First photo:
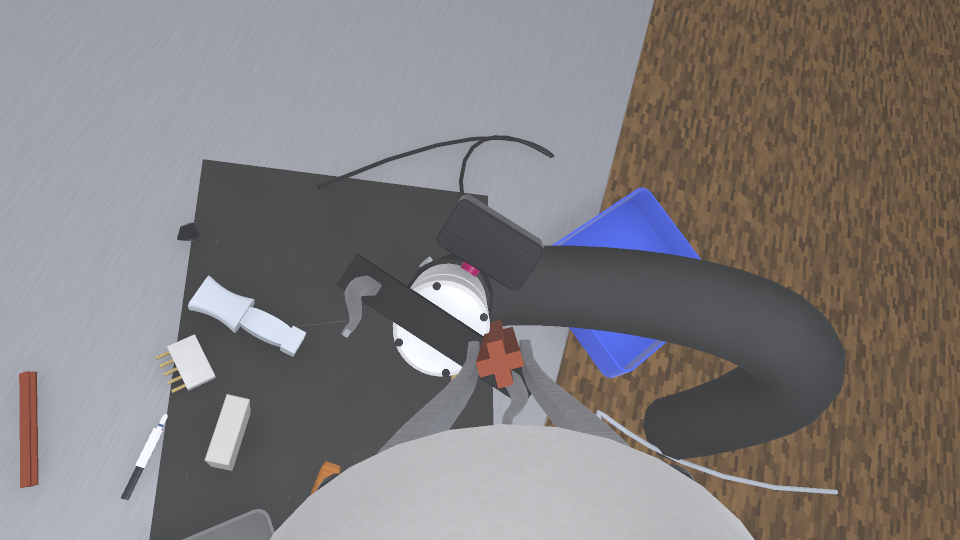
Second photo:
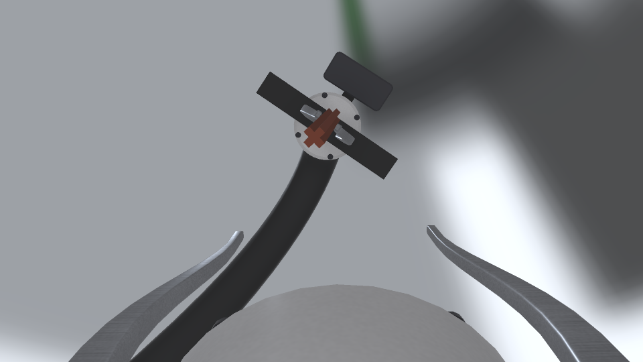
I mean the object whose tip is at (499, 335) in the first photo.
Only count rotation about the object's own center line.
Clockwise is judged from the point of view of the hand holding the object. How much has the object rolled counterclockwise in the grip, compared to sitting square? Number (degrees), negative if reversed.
13.0

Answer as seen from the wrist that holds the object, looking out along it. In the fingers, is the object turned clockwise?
no

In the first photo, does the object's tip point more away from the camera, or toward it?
away

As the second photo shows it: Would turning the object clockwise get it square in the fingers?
no
